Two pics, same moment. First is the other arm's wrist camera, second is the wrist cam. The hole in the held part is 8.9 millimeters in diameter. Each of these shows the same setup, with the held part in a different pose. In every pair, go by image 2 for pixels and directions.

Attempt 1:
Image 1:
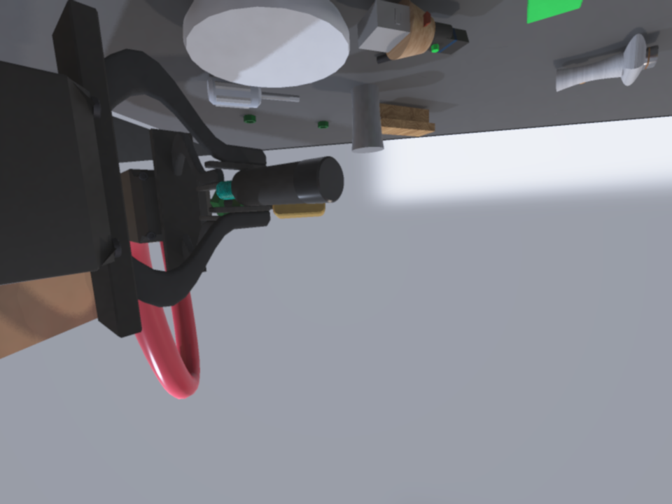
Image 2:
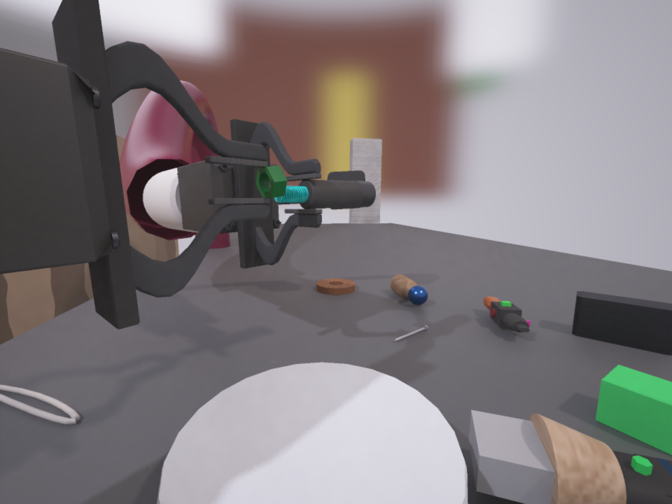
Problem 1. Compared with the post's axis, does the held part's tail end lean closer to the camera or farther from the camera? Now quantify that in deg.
closer, 4°
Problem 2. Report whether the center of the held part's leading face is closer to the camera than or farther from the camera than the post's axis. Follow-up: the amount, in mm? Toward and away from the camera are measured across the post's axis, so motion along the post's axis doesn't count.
closer, 6.0 mm
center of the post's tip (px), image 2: [277, 194]

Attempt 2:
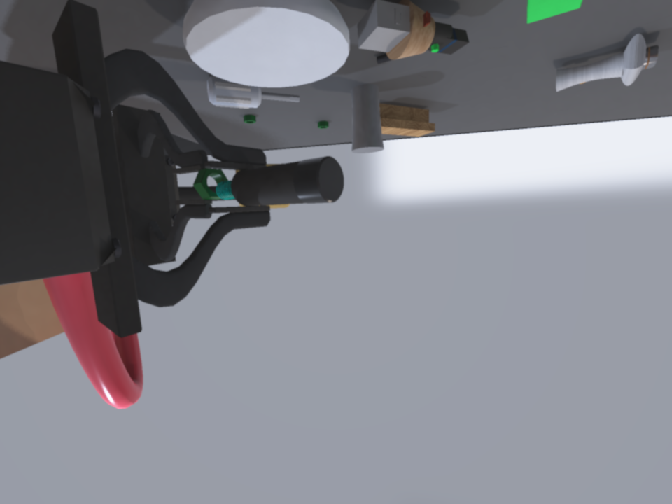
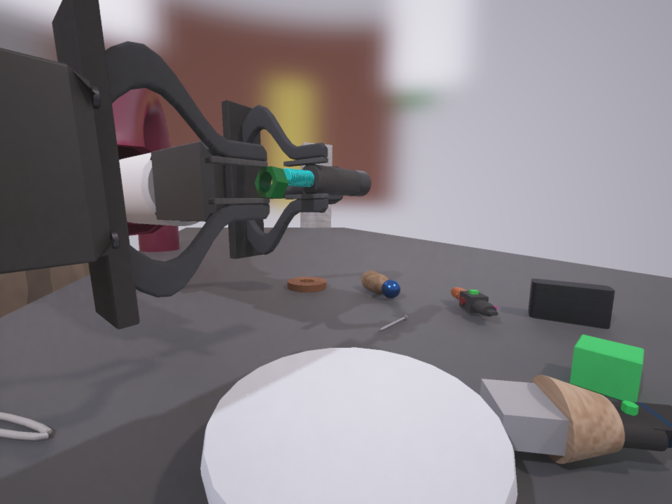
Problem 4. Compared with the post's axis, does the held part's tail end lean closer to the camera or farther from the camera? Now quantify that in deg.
closer, 1°
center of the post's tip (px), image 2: [285, 176]

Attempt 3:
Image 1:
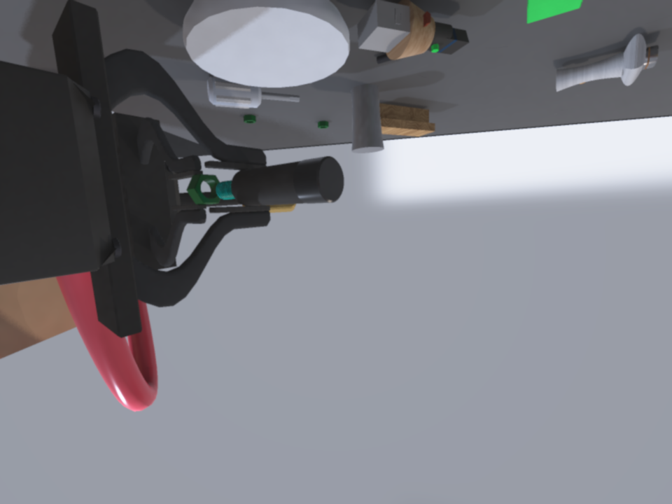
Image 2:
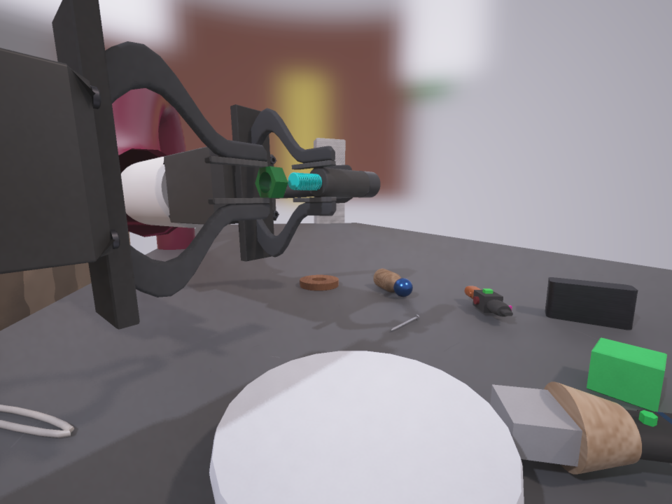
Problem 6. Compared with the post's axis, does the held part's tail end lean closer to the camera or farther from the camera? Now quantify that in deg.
closer, 1°
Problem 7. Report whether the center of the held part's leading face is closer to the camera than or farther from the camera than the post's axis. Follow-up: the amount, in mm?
farther, 1.9 mm
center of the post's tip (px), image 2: [292, 181]

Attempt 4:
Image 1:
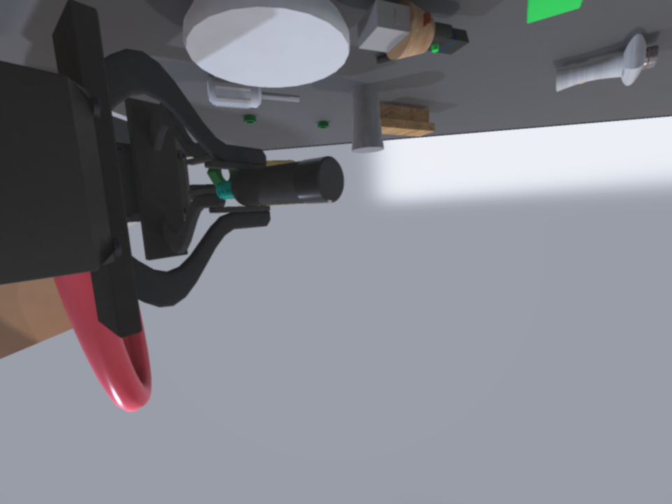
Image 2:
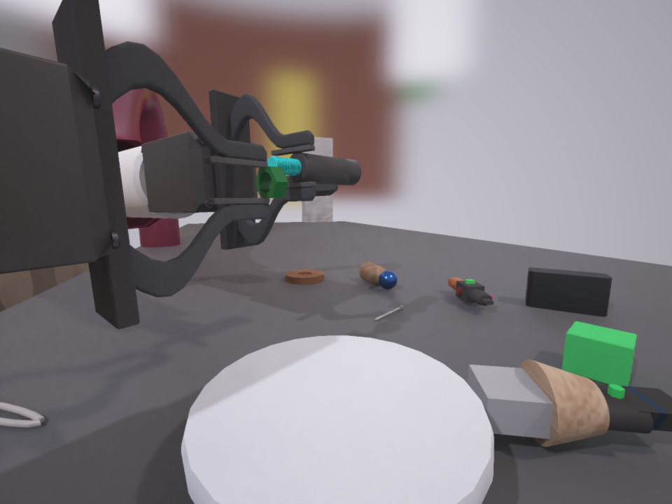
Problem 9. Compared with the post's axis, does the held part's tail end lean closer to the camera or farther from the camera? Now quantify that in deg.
0°
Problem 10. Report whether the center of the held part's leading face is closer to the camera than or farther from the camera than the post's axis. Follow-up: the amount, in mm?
closer, 5.9 mm
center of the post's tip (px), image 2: [271, 165]
